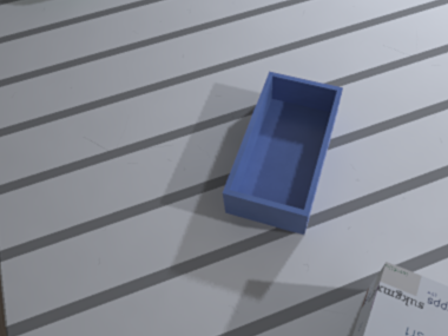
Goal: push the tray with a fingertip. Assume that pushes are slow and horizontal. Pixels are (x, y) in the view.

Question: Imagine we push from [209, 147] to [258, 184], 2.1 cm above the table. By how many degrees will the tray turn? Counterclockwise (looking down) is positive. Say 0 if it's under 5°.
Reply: 23
